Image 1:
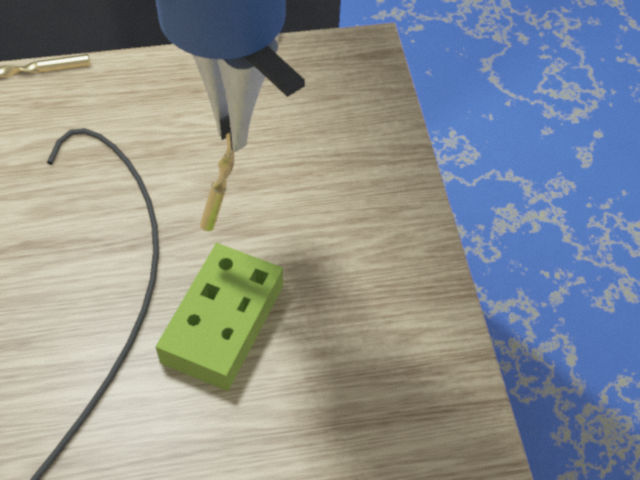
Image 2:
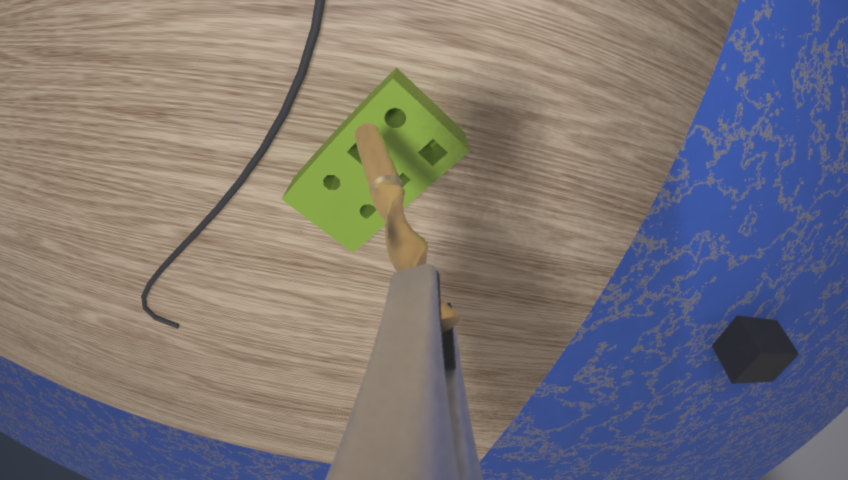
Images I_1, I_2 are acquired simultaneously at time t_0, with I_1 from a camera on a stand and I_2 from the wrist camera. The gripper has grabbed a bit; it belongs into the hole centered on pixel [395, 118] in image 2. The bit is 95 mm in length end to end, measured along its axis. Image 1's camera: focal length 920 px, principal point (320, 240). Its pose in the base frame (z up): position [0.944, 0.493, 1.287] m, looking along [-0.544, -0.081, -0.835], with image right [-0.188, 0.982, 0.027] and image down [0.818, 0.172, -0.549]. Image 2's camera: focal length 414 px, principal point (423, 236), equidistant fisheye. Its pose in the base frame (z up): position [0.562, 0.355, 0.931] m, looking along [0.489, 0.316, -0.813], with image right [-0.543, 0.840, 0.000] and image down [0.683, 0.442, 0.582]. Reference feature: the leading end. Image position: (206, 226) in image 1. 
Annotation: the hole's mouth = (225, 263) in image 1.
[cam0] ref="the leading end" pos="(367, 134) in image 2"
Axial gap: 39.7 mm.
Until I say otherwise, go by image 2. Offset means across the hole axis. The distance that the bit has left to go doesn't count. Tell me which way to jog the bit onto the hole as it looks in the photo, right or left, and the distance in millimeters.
Right, 9.8 millimeters

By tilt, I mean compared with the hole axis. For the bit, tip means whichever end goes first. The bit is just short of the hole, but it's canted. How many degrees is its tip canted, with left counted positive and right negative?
+15°

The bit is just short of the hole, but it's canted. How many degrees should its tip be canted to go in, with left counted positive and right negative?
-15°

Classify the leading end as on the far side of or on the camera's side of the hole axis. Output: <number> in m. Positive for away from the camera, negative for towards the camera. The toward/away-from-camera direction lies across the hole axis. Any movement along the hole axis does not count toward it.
-0.0052

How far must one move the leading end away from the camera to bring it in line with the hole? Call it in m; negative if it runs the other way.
0.0052
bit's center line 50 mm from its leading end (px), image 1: (221, 178)
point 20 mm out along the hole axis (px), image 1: (224, 248)
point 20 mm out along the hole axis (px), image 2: (392, 133)
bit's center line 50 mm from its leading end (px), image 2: (392, 204)
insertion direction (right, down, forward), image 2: [0.00, -0.58, 0.81]
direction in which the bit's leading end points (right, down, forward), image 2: [-0.25, -0.60, 0.76]
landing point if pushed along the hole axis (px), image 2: (377, 103)
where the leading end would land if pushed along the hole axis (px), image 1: (211, 258)
